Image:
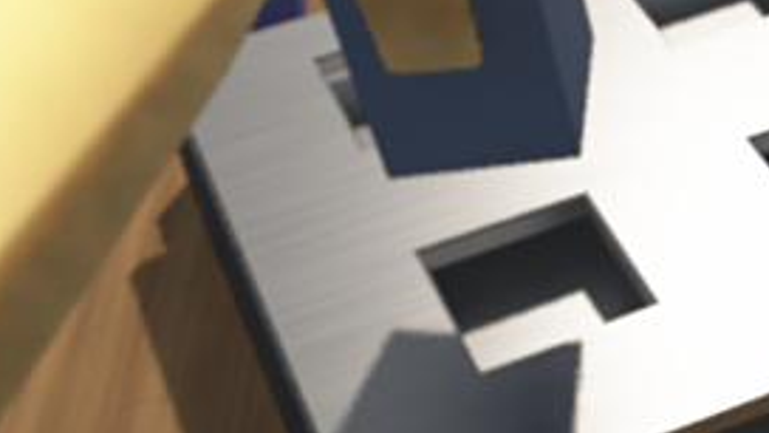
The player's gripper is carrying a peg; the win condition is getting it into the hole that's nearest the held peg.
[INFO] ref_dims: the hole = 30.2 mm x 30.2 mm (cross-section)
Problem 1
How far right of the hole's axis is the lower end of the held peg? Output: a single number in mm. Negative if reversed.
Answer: -2.0
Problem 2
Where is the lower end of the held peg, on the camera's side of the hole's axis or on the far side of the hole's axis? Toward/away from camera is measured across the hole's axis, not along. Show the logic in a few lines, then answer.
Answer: Lower end at (494, 106), hole at (535, 276)
Gap along the axis ≈ 31.7 mm
Pushed straight in, it lands at (519, 257)
Its miss has a component of 21.3 px away from the camera
Scale that way ≈ 4.14 px/mm
Offset = 21.3 / 4.14 = 5.1 mm
Answer: far side
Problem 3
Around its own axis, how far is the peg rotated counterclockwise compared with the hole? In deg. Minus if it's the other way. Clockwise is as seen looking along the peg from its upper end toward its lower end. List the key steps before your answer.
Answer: Across its lower end, its midline runs from (401, 117) to (589, 95)
Matched to the hole, that would run from (405, 143) to (582, 70)
So it's rolled about 26° clockwise
Answer: -26
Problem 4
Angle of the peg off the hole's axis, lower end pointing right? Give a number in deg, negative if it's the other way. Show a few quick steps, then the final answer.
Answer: Lower end at (494, 106)
10 mm back along its center line: (479, 54)
If it were straight, that would be at (486, 54)
The difference has a component of 6.8 px left
At about 6.7 px/mm, that's 6.8 / 6.7 = 1.0 mm
Its upper end leans asin(1.0 / 10) = 6° that way, so its lower end points right
Answer: 6
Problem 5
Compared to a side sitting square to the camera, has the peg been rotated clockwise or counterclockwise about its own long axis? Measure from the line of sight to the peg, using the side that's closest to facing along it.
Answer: clockwise
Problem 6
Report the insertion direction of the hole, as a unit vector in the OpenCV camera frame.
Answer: [0.07, 0.75, 0.66]
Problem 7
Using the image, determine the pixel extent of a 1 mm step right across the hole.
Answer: 6.2
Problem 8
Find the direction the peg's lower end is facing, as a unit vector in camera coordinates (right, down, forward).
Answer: [0.17, 0.74, 0.66]
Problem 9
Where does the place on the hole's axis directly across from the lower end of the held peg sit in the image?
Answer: (511, 125)
